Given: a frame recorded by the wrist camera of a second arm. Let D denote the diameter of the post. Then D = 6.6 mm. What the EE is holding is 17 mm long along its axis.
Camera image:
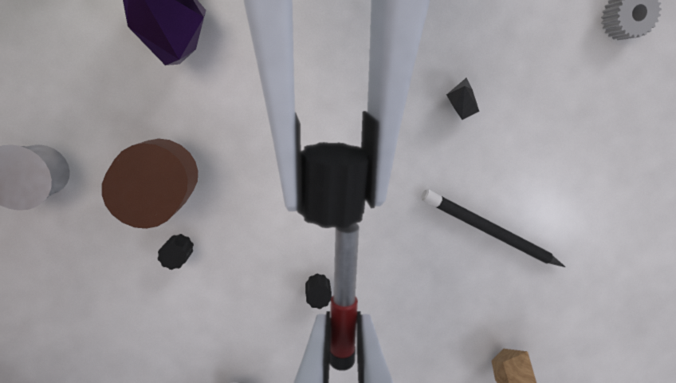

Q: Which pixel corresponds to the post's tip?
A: (347,226)
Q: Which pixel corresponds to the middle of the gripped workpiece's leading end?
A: (331,211)
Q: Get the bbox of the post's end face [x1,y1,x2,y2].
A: [335, 220, 359, 232]
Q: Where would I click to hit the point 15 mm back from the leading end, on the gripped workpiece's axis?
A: (334,160)
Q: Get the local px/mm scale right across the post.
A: 3.6
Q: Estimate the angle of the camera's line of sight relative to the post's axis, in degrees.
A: 59.4 deg
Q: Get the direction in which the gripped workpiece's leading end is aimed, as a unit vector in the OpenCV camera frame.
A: [-0.07, 0.91, 0.40]
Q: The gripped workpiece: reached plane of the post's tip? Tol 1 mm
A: No
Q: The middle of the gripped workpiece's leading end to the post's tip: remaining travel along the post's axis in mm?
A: 4.0 mm
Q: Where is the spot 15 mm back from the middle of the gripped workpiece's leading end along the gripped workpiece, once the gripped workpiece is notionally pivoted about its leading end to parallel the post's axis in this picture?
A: (332,160)
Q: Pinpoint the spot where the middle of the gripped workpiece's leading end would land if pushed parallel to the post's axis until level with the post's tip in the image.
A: (331,224)
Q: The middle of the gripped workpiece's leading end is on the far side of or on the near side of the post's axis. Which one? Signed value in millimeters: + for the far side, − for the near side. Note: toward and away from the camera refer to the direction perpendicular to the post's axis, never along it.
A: 0.9
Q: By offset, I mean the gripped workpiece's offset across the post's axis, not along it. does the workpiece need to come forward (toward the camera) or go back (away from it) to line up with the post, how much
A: forward, 0.9 mm
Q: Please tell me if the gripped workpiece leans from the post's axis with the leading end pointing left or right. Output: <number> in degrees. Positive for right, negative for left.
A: -2.1
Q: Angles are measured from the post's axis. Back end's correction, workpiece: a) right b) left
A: b
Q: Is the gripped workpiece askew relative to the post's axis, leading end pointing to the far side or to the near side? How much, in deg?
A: Near side, 0.5 deg
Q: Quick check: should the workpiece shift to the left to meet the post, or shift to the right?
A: It should shift to the right.
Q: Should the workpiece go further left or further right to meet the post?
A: right
